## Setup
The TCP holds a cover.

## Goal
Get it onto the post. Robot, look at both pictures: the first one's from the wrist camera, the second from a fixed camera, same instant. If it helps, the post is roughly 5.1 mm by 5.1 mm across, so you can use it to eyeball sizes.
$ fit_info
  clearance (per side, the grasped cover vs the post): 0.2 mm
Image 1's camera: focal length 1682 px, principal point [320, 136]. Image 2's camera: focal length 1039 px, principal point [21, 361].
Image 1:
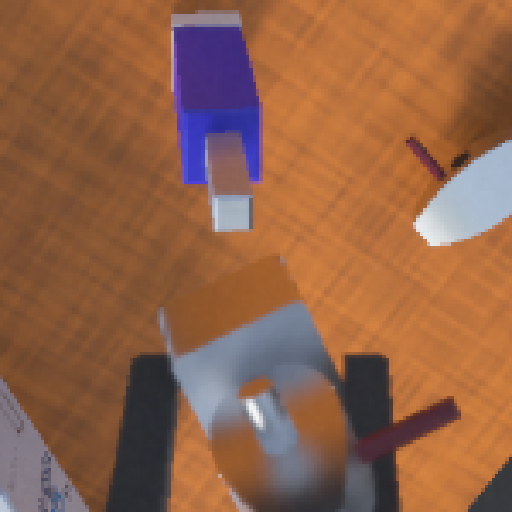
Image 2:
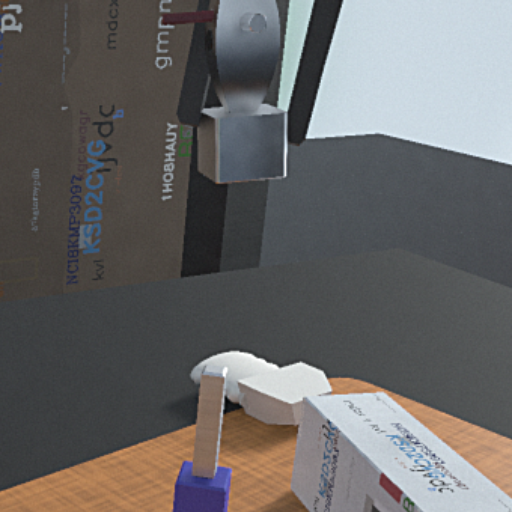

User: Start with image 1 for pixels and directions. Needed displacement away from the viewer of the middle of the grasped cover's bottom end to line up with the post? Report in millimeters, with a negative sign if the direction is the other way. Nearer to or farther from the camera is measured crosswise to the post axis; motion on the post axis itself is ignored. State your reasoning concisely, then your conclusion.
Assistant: Image 1: leading end at [244, 334], post at [233, 214]
Image 2: leading end at [240, 174], post at [214, 369]
Let g be the gap along the axis, d the offset away from image 1's camera, and s the offset to the right in image 1
s ≈ -1.1 mm
In image 1 it looks 12.5 mm out along the axis: 0.38 g + 0.93 d + 0.01 s = 12.5
In image 2 it looks 39.3 mm out along the axis: 0.93 g + 0.38 d - 0.02 s = 39.3
Solving: g = 44.1 mm, d = -4.6 mm
So: 4.6
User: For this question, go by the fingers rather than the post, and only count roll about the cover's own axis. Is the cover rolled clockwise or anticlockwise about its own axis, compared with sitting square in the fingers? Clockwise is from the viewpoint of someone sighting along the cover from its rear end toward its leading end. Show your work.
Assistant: Across its leading end, its midline runs from [182, 364] to [305, 304]
Square in the fingers, that would run from [176, 340] to [310, 328]
So it's rolled about 23° anticlockwise
So: anticlockwise
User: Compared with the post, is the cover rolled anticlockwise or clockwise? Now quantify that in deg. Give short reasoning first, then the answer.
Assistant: Across its leading end, its midline runs from [182, 364] to [305, 304]
Matched to the post, that would run from [176, 340] to [310, 328]
So it's rolled about 23° anticlockwise
So: anticlockwise, 23 degrees
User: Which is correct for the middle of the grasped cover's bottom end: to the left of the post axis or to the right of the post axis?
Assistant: left
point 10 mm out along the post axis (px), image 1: [239, 244]
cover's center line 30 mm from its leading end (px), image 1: [299, 479]
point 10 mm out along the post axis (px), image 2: [219, 326]
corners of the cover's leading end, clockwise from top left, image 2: [196, 171], [264, 164], [287, 177], [215, 184]
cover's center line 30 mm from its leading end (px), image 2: [241, 17]
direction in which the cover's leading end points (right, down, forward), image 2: [0.07, 0.93, 0.36]
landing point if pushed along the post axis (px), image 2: [219, 377]
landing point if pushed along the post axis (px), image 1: [220, 184]
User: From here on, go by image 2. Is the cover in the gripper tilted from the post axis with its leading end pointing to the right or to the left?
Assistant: right
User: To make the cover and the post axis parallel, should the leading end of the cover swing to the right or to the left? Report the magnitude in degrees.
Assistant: left, 5 degrees
